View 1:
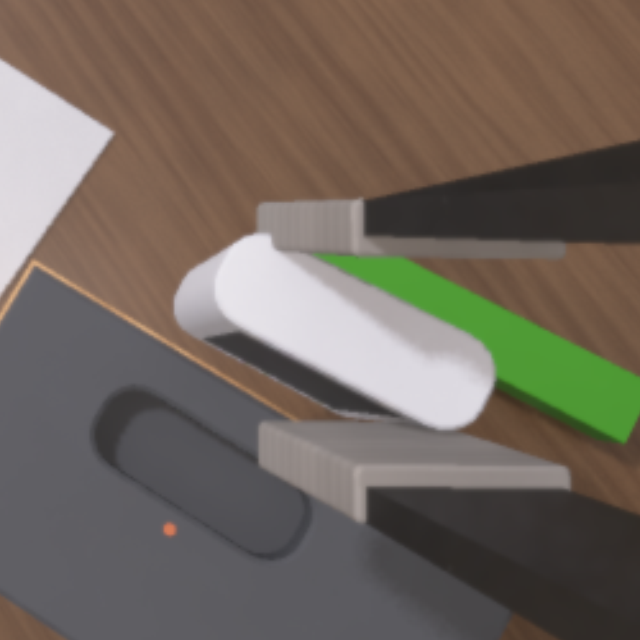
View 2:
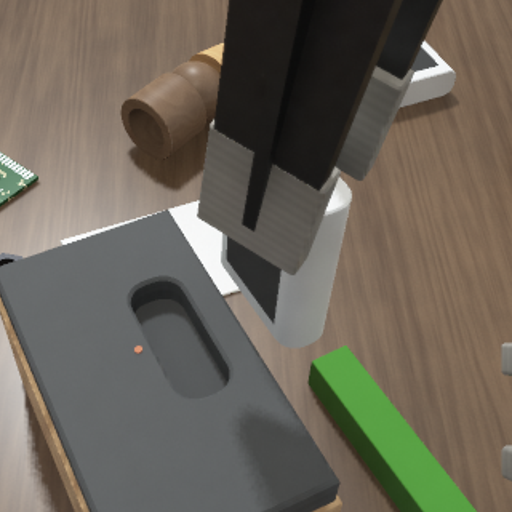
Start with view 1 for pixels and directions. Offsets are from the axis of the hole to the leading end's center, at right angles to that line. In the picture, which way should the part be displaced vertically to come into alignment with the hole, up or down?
Down
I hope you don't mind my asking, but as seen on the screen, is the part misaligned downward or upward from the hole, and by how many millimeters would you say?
Upward, 22.6 mm
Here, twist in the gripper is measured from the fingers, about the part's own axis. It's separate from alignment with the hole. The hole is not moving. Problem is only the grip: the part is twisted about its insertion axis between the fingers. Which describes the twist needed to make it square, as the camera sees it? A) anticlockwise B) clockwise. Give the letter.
A
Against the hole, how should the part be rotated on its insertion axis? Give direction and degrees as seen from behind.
Clockwise 3°
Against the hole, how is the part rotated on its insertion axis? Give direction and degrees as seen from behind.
Anticlockwise 3°
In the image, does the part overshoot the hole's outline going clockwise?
No.
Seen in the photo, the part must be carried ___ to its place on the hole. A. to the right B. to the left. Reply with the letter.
B
